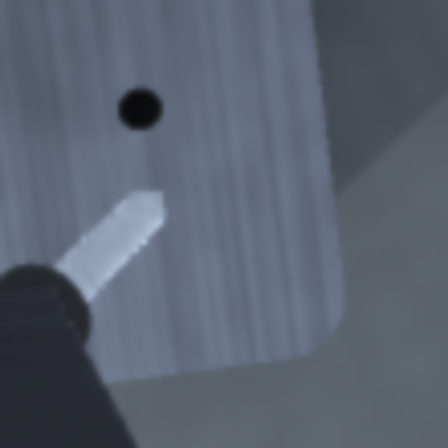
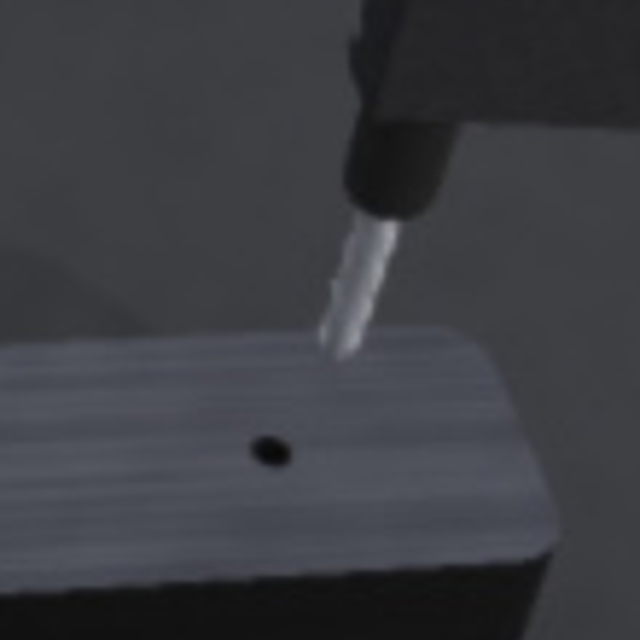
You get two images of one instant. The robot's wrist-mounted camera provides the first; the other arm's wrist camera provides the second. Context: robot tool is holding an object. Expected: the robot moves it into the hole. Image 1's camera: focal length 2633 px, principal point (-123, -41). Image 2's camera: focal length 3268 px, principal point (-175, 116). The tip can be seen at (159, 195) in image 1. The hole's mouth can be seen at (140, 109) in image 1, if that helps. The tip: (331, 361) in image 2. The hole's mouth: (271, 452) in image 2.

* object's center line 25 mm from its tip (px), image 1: (70, 284)
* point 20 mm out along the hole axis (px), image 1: (157, 194)
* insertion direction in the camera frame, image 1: [0.03, -0.27, 0.96]
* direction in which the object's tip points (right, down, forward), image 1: [0.35, -0.17, 0.92]
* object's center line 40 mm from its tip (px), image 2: (404, 136)
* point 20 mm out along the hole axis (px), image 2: (313, 293)
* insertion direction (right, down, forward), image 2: [-0.09, 0.76, 0.65]
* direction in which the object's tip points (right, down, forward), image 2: [-0.01, 0.50, 0.86]
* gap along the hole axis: 11 mm
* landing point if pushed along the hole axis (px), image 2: (308, 446)
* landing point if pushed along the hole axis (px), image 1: (150, 148)

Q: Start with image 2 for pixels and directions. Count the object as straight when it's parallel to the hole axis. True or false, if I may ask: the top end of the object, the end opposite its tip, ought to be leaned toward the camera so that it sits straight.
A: False

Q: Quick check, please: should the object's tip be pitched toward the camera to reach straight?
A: Yes

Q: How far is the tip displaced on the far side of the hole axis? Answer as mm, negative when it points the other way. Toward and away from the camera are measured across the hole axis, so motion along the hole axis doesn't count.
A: 2

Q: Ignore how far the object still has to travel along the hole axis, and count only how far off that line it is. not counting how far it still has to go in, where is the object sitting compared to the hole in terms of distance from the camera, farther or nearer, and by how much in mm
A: farther, 2 mm

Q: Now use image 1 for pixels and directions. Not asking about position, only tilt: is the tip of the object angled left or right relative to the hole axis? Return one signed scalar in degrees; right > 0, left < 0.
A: 17.5

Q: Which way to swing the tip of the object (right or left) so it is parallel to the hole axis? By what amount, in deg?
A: left, 17.5 degrees
